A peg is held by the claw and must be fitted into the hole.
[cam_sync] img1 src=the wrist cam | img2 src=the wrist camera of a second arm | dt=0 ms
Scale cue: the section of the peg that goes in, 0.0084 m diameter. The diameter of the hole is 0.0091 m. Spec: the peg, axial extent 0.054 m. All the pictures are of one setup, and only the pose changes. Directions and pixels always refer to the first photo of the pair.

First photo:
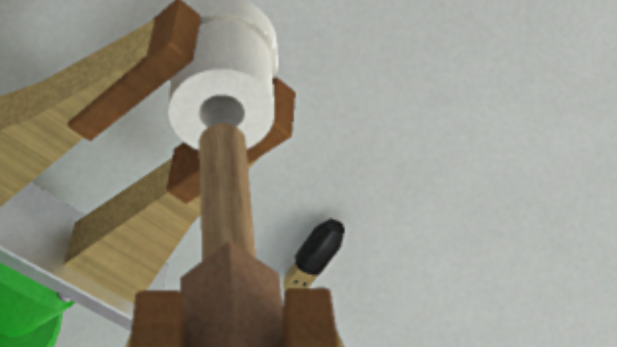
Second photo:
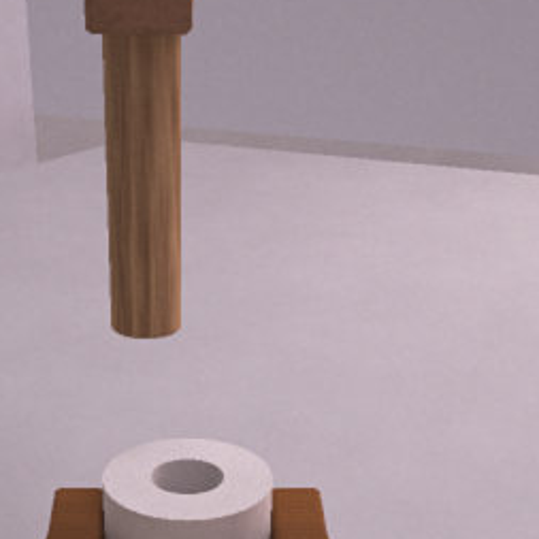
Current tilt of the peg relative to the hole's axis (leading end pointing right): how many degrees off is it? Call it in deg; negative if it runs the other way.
-2
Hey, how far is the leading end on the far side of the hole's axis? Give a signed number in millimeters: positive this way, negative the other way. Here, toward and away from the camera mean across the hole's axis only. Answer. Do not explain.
-7.2
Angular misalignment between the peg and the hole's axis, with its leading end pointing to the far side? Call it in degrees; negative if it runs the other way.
1
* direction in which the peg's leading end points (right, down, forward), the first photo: [-0.06, -0.72, 0.69]

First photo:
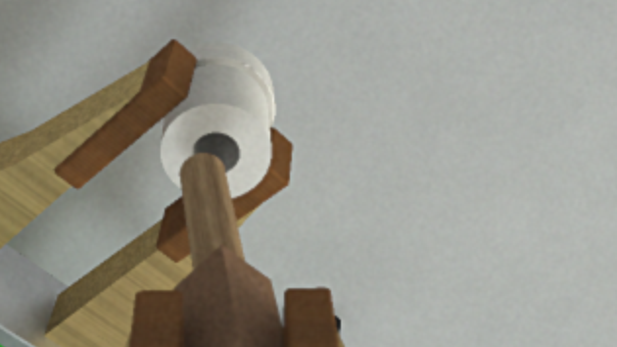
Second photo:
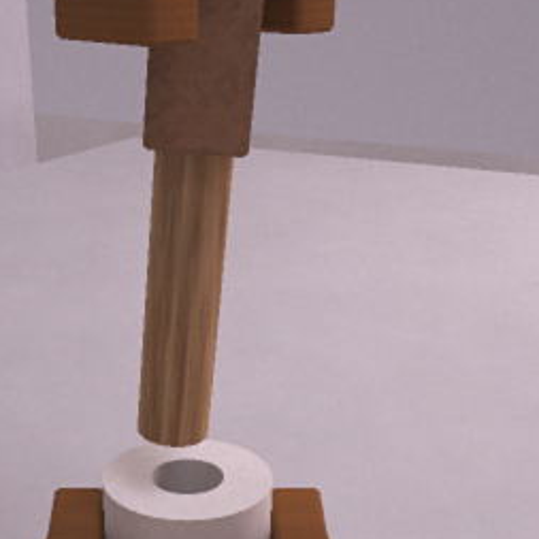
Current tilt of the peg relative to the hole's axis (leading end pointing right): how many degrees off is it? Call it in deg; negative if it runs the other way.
-6
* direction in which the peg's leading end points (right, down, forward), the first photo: [-0.14, -0.60, 0.79]
